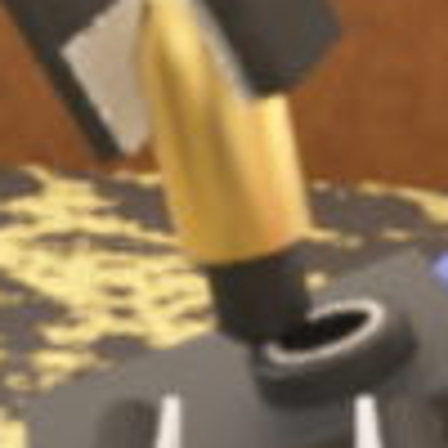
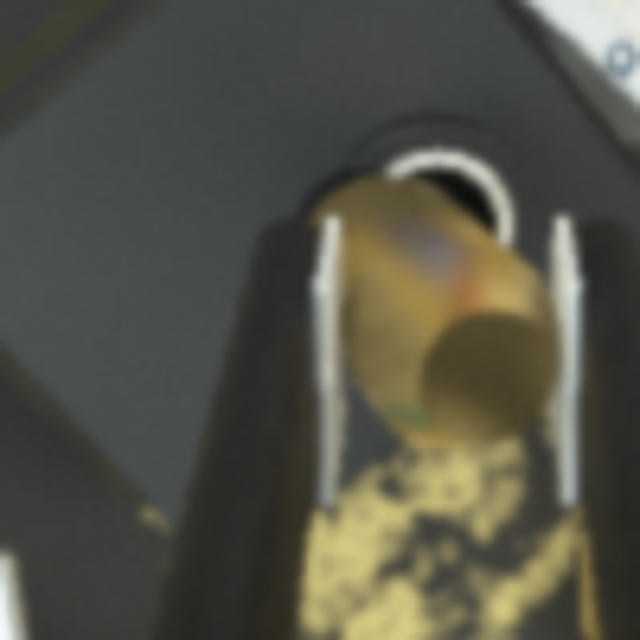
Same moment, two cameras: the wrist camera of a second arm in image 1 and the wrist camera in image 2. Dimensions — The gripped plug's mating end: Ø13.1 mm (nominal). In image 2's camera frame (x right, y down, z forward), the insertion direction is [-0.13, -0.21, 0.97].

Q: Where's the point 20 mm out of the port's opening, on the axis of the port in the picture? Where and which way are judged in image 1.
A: (271, 190)
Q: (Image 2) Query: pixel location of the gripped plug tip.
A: (351, 226)
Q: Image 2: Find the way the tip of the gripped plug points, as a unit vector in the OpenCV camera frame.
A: [-0.28, -0.20, 0.94]
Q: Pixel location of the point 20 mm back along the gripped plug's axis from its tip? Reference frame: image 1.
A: (235, 190)
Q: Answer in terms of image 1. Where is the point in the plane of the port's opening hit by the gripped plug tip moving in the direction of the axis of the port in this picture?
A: (270, 336)
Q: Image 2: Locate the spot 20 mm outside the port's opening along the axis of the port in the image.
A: (462, 283)
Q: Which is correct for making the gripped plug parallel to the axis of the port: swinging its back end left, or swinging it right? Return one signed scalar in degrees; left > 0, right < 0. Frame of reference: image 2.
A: 8
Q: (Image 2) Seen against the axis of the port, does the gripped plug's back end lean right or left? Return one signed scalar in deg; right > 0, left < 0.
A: 8
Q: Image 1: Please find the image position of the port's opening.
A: (324, 331)
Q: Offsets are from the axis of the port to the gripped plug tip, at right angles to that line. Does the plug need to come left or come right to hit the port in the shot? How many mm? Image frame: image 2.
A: Right, 8.1 mm
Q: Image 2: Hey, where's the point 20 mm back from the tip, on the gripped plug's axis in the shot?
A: (401, 280)
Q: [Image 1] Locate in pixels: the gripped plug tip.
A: (268, 330)
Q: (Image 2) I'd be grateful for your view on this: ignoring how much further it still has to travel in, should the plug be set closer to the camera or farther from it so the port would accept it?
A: farther
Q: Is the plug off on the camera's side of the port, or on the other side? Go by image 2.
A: the camera's side
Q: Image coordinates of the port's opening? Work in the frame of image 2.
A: (435, 226)
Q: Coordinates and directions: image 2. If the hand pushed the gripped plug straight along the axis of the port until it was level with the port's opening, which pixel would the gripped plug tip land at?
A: (351, 224)
